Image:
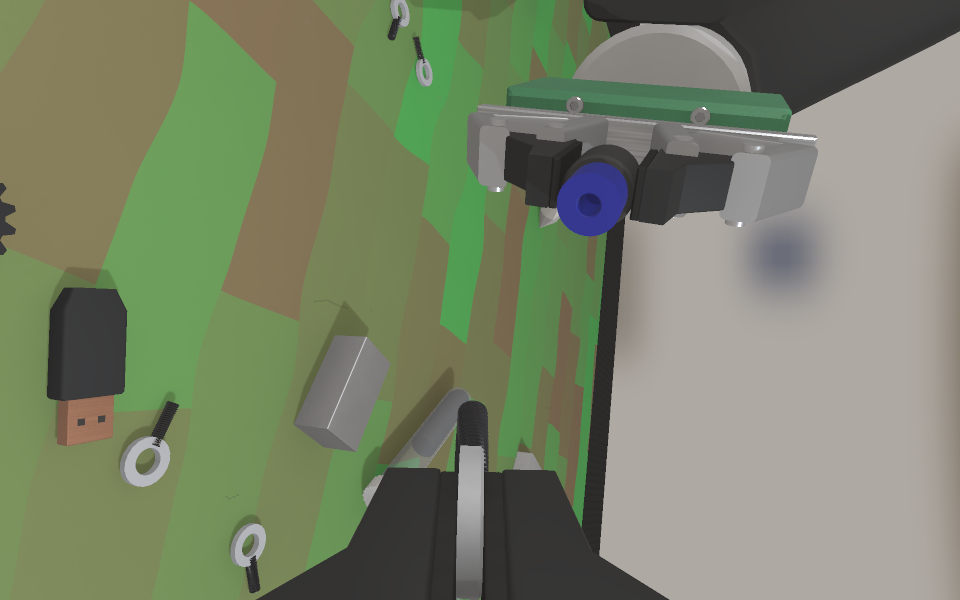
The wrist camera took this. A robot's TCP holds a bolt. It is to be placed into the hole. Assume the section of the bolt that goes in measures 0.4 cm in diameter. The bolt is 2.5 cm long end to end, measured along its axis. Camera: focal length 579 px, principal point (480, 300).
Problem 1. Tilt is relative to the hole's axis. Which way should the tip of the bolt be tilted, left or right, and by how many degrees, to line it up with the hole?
Right, 20 degrees

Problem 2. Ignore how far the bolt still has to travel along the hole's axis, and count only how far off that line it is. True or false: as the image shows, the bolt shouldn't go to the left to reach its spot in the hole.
True

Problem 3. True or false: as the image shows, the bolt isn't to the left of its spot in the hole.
False

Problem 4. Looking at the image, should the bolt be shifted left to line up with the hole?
No

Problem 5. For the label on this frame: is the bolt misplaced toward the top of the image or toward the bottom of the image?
Bottom
